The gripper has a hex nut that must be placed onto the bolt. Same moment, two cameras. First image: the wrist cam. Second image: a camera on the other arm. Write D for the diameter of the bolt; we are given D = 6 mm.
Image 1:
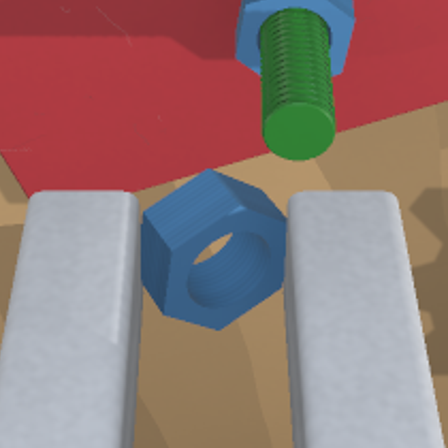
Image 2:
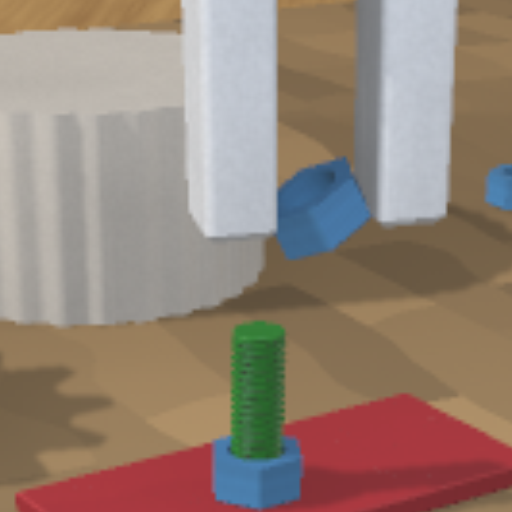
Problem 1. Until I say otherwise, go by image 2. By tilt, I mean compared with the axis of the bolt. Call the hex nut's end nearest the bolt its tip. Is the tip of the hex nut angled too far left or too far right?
Too far right
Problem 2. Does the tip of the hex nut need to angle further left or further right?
Further left
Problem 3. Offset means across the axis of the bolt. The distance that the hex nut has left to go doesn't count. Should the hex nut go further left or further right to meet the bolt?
left
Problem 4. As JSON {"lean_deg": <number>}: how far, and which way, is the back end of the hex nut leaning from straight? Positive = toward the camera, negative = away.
{"lean_deg": 9}
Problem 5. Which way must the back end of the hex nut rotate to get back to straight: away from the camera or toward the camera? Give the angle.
Away from the camera, 9°
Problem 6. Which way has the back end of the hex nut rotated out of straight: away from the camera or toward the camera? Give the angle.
Toward the camera, 9°
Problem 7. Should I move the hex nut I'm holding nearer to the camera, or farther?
I should move it nearer.
